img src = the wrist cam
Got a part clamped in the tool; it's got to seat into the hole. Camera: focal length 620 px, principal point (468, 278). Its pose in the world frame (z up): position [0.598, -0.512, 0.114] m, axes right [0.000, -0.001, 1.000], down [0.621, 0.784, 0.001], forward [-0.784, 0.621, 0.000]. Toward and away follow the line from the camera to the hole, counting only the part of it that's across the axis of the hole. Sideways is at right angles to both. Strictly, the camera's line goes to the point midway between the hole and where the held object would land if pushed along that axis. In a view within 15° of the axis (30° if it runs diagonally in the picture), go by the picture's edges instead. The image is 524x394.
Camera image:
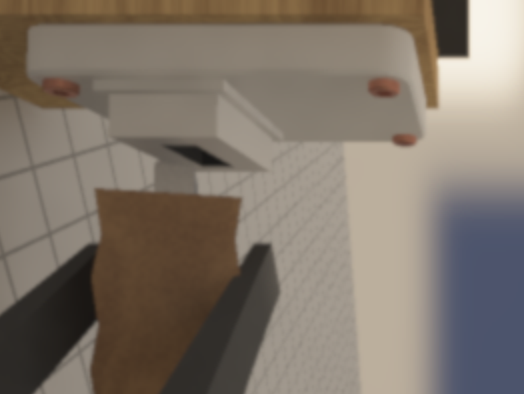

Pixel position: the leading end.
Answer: (177, 170)
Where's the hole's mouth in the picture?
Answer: (199, 156)
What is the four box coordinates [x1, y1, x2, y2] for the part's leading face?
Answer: [155, 160, 196, 179]
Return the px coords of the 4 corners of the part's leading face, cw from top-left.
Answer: (155, 160), (193, 163), (196, 179), (163, 177)
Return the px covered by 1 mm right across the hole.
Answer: 5.0
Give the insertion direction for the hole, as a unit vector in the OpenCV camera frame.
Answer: [0.00, -1.00, 0.04]
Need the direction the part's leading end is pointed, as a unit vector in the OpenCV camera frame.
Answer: [0.01, -1.00, 0.03]
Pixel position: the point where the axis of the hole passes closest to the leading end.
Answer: (199, 174)
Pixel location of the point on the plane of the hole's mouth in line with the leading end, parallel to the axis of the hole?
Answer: (178, 152)
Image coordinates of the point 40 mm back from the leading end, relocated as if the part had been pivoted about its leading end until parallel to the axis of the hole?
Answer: (174, 360)
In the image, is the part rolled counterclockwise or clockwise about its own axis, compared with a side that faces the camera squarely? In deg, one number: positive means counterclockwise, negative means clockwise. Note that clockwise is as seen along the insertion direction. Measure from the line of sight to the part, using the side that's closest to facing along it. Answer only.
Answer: 4
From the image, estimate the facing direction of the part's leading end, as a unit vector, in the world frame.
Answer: [-0.65, -0.76, 0.01]
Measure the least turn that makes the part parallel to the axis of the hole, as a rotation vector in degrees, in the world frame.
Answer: [0, 0, 0]
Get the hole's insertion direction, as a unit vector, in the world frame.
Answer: [-0.65, -0.76, 0.00]
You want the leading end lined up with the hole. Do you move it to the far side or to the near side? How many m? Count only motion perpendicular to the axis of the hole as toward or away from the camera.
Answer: far side, 0.0022 m
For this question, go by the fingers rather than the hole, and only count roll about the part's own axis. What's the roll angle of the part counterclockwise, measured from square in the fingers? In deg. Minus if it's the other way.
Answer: -22
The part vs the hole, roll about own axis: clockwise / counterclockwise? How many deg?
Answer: clockwise, 22°
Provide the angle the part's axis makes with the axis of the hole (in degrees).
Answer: 0°
